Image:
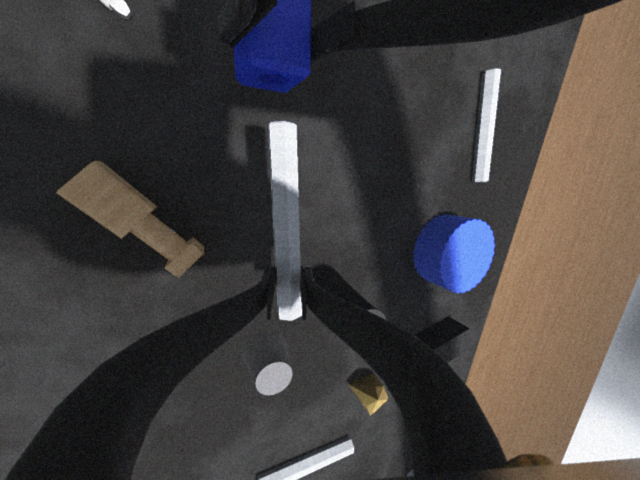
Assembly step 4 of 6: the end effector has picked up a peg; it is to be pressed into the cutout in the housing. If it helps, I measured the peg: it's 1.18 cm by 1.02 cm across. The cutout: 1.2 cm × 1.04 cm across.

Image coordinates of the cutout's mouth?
(273, 79)
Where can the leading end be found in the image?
(281, 124)
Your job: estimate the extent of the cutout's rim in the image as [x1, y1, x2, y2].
[257, 73, 289, 84]
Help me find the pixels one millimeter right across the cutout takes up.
2.8
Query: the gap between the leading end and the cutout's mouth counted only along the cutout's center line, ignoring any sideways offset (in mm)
14.1
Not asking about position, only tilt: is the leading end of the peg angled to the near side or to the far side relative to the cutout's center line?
far side
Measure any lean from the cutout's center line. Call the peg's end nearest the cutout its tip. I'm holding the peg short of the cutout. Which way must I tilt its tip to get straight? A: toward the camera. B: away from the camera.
A
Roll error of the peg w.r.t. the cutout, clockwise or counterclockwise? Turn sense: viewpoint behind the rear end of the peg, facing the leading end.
counterclockwise
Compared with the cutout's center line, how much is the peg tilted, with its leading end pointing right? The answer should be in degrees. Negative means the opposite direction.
-1
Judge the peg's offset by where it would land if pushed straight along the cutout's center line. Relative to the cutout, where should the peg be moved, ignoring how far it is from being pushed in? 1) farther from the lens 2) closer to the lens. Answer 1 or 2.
2
